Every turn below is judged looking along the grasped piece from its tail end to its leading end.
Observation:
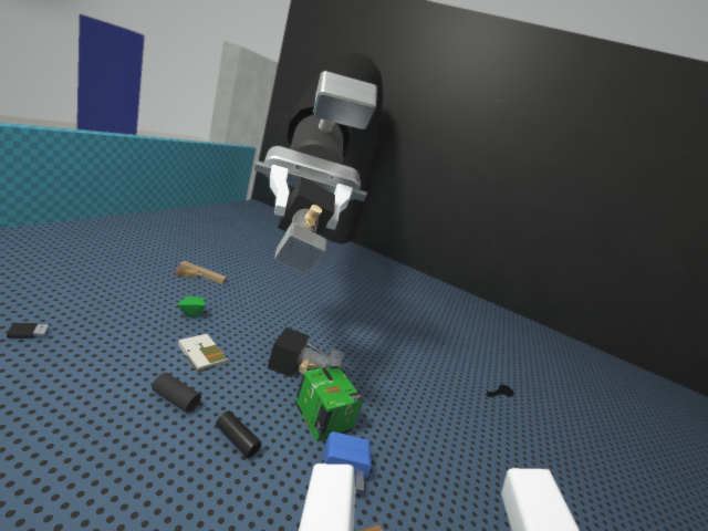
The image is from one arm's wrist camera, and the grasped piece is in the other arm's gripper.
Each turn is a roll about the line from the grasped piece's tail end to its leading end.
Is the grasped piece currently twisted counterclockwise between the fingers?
Yes

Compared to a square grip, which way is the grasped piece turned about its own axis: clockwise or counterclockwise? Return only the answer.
Counterclockwise
